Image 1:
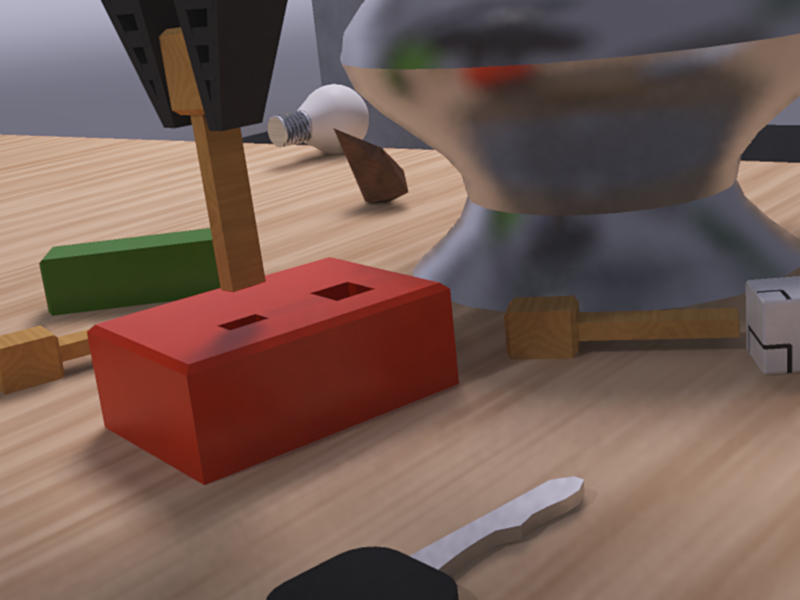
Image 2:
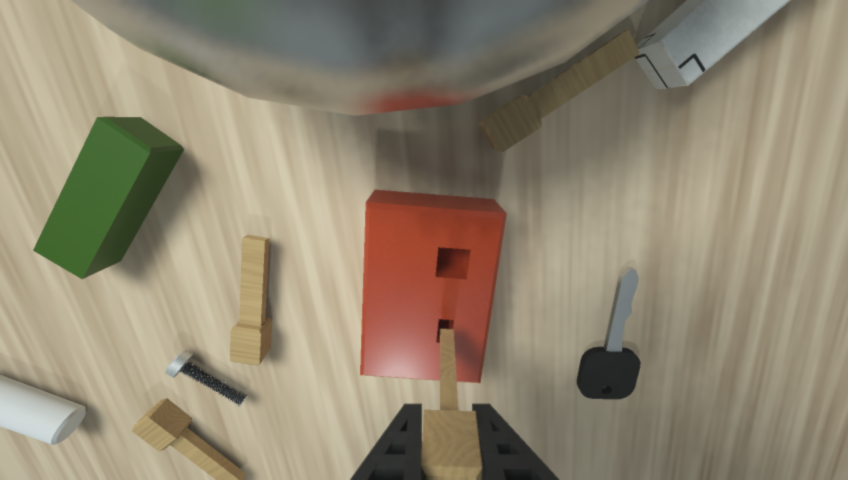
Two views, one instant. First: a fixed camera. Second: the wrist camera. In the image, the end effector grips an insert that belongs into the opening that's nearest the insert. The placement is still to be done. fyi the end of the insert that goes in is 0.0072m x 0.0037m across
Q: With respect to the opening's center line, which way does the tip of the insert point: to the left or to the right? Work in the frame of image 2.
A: right
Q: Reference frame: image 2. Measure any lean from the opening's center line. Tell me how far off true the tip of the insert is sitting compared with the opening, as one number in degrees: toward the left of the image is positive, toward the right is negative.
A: -2°
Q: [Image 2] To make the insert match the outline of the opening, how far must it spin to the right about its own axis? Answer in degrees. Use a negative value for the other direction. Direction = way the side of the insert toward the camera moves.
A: 5
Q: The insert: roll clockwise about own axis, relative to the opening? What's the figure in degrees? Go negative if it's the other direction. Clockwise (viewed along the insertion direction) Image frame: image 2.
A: -5
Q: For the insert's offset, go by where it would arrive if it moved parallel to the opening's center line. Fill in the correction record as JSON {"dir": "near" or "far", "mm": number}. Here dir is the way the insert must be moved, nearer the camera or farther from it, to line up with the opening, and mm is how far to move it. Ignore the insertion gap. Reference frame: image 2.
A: {"dir": "far", "mm": 1}
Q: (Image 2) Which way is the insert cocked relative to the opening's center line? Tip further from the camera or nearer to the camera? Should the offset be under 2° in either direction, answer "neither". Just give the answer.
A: neither
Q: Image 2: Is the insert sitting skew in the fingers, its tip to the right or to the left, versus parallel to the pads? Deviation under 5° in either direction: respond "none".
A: none
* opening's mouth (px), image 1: x=243, y=322
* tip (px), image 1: x=243, y=286
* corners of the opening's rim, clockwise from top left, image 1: x=216, y=325, x=255, y=313, x=269, y=318, x=229, y=330
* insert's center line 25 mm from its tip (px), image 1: x=220, y=146
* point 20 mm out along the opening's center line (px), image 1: x=226, y=212
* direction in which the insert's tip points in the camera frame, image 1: [0.13, 0.96, 0.25]
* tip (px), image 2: x=446, y=339
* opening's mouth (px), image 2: x=445, y=331
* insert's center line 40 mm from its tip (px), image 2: x=449, y=465
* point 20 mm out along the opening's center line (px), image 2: x=449, y=375
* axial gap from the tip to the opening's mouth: 6 mm
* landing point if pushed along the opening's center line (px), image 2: x=445, y=328
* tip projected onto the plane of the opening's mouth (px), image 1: x=248, y=320
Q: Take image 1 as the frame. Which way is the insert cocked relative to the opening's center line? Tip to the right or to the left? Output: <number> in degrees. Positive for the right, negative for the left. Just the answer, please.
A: 1
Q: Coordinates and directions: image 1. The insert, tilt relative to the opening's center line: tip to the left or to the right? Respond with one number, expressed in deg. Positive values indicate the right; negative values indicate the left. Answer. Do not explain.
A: 1
